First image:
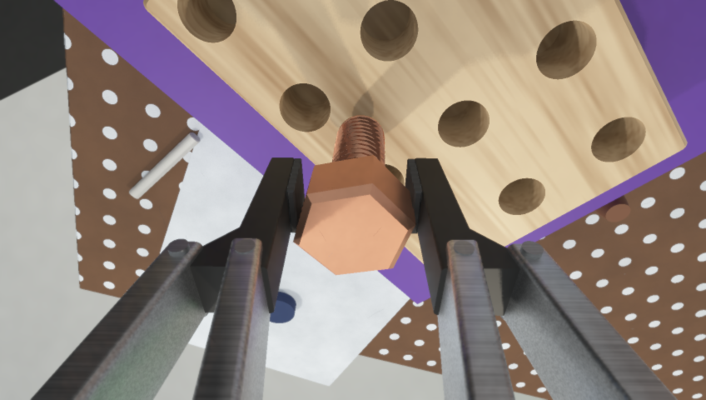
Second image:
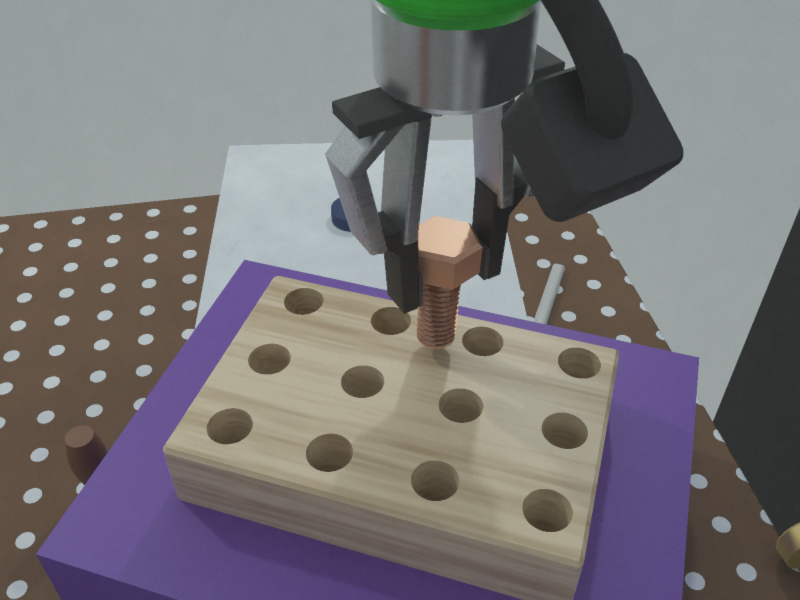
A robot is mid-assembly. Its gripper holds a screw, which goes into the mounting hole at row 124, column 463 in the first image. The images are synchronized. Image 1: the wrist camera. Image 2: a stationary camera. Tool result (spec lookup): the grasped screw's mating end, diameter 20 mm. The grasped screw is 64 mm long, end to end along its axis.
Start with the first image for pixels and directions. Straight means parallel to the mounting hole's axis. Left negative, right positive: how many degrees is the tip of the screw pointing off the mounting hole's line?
2°
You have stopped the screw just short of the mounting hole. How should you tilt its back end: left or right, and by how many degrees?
Right, 2°
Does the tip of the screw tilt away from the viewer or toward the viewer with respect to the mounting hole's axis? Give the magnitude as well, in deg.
away, 1 deg
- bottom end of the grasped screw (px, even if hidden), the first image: (360, 136)
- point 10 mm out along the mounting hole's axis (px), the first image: (468, 135)
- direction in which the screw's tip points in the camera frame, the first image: [0.07, -0.57, 0.82]
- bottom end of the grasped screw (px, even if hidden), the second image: (435, 336)
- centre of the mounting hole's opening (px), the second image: (362, 381)
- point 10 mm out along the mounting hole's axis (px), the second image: (362, 367)
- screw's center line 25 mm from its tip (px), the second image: (438, 299)
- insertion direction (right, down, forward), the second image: [0.00, 0.73, 0.68]
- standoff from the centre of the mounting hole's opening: 8 mm
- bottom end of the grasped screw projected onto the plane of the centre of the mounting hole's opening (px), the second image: (435, 346)
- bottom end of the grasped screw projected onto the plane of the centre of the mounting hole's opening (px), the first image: (360, 128)
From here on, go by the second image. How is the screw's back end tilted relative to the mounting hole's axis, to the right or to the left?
right
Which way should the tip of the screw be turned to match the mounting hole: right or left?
Right
